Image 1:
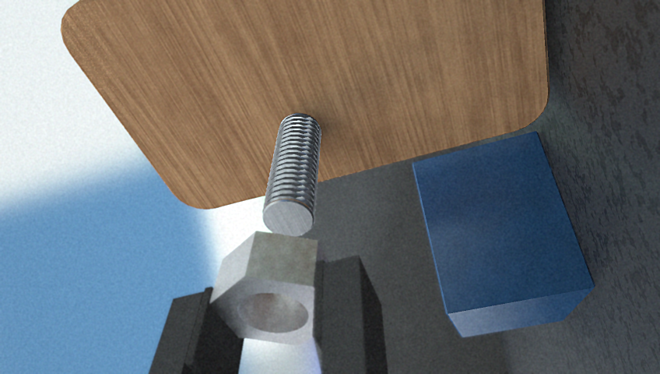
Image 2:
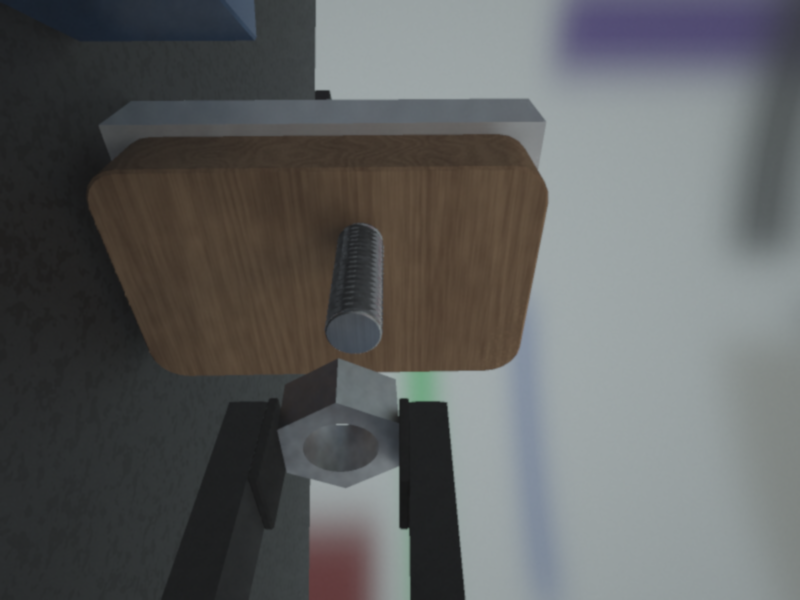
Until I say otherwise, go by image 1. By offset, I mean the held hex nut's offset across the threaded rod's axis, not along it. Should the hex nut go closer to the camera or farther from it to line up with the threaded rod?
Farther
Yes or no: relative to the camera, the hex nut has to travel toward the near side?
No
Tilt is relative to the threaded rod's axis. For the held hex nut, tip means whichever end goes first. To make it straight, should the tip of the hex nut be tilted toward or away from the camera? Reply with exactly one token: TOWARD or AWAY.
AWAY
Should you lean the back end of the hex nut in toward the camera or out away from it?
toward
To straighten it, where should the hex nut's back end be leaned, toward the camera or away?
It should be leaned toward the camera.
